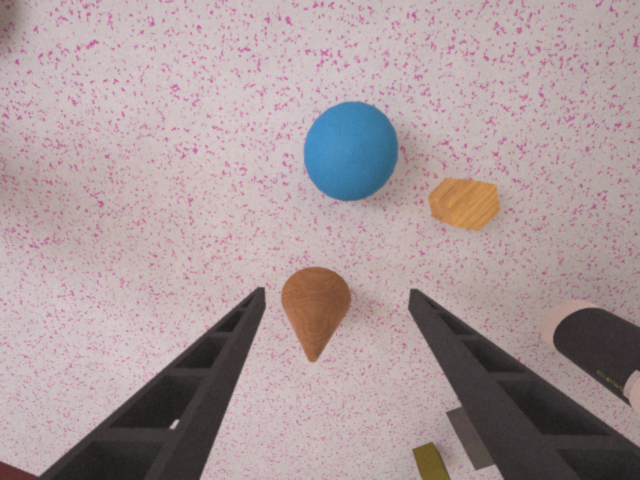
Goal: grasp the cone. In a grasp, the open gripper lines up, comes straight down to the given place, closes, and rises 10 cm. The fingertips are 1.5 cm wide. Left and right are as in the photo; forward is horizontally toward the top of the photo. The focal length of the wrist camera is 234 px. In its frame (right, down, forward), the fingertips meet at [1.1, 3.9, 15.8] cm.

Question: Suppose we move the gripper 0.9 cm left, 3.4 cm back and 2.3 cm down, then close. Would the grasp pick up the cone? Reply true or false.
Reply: false

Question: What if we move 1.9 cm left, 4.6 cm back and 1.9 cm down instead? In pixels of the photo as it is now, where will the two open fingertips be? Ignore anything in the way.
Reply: [251, 334] and [370, 336]

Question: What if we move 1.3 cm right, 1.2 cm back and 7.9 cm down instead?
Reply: [297, 267] and [393, 268]

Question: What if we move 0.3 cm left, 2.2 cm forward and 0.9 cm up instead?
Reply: [255, 273] and [413, 274]

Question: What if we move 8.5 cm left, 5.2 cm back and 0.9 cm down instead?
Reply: [164, 349] and [288, 350]

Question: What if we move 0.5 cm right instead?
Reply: [272, 297] and [416, 298]

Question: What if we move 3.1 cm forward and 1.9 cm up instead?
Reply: [254, 266] and [426, 268]

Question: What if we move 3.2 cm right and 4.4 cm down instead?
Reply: [314, 271] and [428, 272]

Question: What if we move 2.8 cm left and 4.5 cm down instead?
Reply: [245, 270] and [357, 271]
